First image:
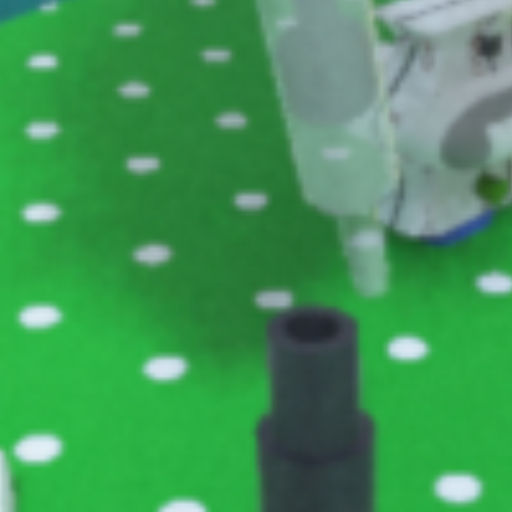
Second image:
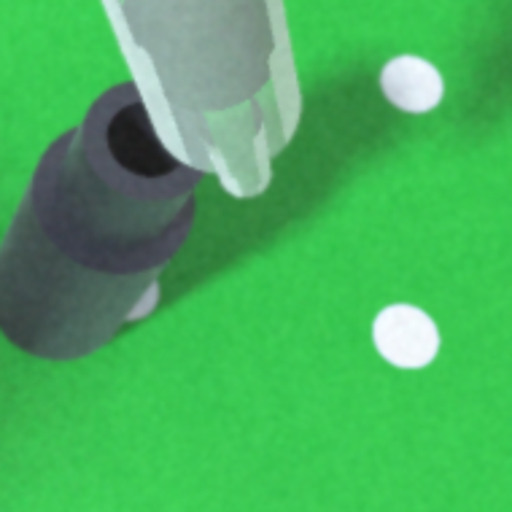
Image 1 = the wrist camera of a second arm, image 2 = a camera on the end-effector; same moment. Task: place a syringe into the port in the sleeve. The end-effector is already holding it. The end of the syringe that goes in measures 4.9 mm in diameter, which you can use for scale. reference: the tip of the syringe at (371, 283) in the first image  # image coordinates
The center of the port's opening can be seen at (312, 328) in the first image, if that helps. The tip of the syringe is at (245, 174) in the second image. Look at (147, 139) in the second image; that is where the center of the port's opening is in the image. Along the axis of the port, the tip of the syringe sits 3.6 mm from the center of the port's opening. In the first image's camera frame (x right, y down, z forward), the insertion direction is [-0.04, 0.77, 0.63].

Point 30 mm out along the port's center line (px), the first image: (304, 75)
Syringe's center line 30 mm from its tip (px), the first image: (329, 78)
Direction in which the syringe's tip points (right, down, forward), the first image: [0.09, 0.53, 0.85]
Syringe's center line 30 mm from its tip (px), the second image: (204, 34)
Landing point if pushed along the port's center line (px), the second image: (233, 188)
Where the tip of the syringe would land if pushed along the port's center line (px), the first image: (371, 310)
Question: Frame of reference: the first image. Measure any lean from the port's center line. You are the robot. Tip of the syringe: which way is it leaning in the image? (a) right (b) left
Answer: a
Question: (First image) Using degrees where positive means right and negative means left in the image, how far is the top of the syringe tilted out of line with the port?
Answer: -8°
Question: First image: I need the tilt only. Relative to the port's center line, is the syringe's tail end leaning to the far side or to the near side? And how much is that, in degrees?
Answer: Near side, 18°
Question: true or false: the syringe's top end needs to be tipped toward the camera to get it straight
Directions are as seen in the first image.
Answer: false
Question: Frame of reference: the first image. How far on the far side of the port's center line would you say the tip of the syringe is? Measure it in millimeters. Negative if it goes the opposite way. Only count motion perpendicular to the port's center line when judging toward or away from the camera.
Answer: 4.1
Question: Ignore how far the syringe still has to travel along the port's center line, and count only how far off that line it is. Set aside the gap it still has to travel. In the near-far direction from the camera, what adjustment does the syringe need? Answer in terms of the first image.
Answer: Move it nearer the camera.
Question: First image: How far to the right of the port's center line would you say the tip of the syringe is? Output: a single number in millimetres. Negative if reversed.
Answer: 7.0
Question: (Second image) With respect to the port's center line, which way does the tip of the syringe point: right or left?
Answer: Right
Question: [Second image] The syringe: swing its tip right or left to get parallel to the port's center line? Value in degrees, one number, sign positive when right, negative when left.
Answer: -20
